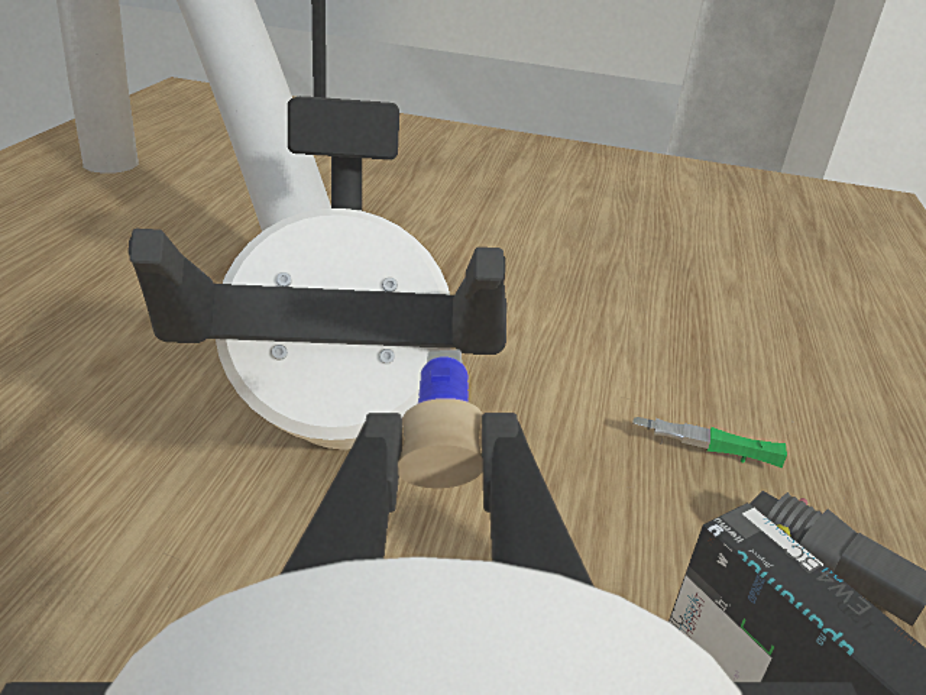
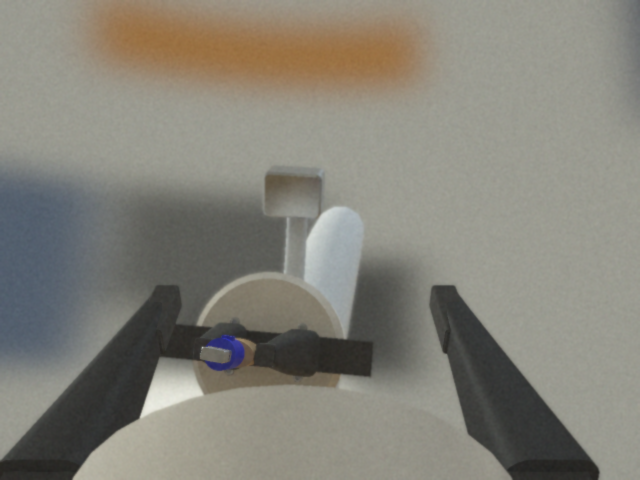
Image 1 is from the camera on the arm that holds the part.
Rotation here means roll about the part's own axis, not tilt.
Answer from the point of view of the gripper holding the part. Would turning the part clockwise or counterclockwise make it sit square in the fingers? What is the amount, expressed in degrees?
clockwise, 5°
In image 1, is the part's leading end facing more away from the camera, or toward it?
away
